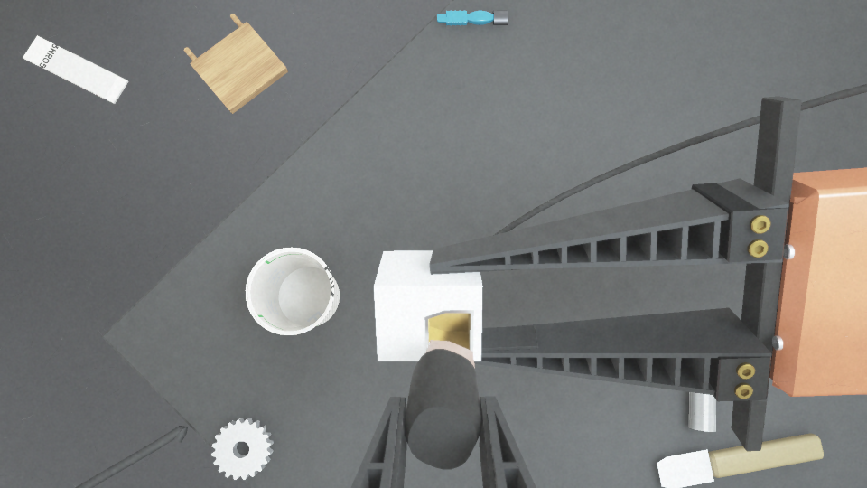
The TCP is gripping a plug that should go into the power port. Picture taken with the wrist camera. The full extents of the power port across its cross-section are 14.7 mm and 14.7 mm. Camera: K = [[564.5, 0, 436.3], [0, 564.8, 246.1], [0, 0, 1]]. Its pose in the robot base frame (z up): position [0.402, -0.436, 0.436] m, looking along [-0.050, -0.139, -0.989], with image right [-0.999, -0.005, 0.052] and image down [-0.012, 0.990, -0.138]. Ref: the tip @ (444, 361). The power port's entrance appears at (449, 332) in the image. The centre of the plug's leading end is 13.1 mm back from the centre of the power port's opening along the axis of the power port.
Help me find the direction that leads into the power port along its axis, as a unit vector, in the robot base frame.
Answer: [-0.05, -0.46, -0.89]

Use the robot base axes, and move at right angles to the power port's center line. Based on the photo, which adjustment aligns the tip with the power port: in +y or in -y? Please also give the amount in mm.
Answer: -y, 3.4 mm

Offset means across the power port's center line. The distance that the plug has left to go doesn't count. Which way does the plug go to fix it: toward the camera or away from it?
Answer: Toward the camera, 3.8 mm.

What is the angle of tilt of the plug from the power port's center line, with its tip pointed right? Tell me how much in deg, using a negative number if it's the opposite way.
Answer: +1

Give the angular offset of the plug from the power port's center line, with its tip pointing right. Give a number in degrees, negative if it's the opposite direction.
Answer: +1

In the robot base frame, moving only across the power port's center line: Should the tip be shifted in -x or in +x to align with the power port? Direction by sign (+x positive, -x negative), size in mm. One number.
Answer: -1.7

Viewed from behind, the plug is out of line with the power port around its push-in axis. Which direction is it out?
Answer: Clockwise

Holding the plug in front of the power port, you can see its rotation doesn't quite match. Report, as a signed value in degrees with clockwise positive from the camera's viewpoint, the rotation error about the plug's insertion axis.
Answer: +24 degrees

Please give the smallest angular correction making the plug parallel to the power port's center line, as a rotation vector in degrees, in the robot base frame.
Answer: [-10, -1, 1]

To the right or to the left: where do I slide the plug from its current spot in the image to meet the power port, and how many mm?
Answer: To the right, 1.9 mm

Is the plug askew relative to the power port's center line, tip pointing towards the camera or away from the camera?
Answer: Away

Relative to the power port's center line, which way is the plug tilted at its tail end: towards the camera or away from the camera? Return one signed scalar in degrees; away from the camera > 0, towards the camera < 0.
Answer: -10
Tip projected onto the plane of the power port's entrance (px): (444, 341)
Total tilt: 10°
